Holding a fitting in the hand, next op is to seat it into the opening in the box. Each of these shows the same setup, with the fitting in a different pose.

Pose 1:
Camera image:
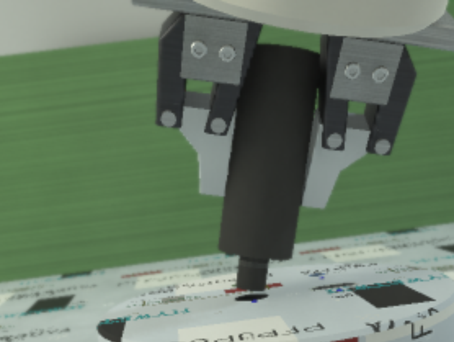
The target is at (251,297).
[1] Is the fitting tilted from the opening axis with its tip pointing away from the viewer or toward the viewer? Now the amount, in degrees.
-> 1 degree toward

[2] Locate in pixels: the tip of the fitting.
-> (250,288)

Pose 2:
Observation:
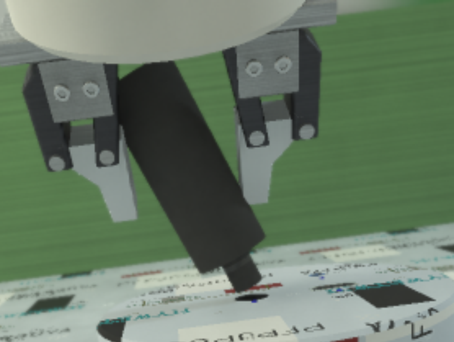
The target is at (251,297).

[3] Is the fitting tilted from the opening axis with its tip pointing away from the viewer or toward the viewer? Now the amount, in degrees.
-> 1 degree away

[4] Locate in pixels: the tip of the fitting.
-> (249,285)

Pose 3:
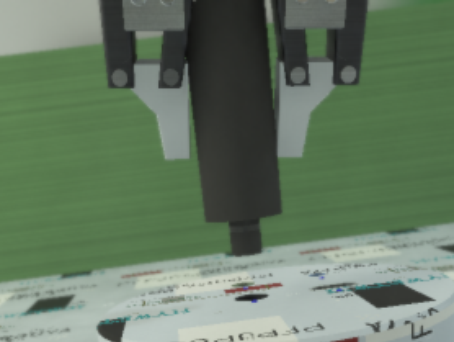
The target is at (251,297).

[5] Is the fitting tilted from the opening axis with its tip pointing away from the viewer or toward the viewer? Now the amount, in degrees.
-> 0 degrees

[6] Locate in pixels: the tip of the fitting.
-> (247,254)

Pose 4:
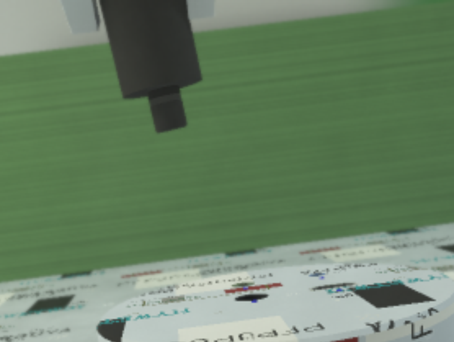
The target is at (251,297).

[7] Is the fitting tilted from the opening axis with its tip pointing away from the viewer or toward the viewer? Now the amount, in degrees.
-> 0 degrees

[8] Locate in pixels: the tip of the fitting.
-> (171,129)

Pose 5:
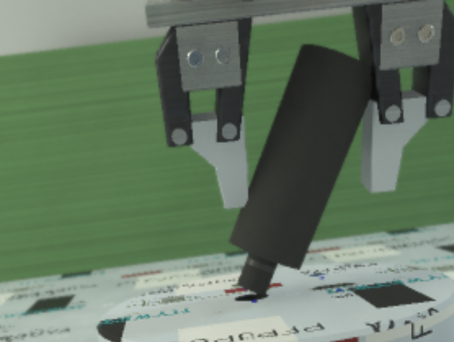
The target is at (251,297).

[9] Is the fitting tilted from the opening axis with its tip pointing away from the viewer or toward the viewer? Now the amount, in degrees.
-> 2 degrees toward

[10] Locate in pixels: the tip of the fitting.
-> (251,289)

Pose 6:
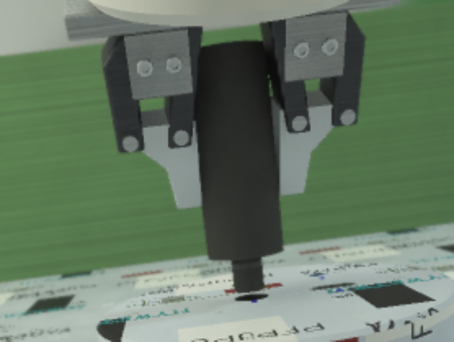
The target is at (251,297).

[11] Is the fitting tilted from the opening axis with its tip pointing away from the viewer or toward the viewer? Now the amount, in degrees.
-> 0 degrees

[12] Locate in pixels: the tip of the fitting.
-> (249,289)

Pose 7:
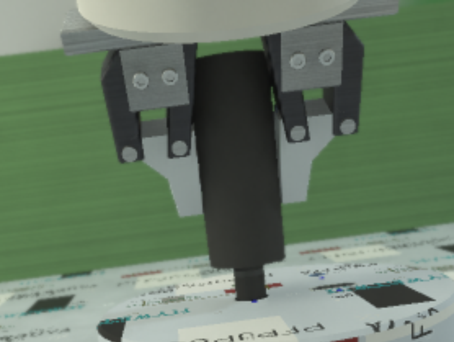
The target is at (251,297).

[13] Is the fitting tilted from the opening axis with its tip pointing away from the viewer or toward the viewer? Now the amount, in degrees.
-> 0 degrees

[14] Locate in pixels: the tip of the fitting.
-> (251,296)

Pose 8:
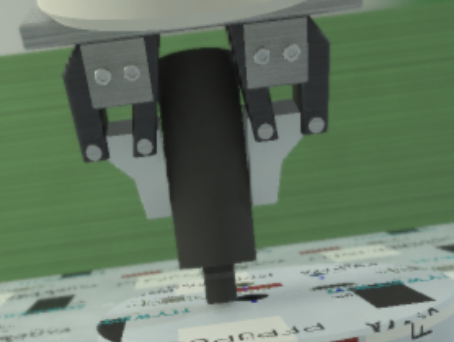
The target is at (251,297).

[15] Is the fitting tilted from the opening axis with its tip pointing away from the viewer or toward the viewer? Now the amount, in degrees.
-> 7 degrees toward

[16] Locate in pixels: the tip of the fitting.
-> (222,301)
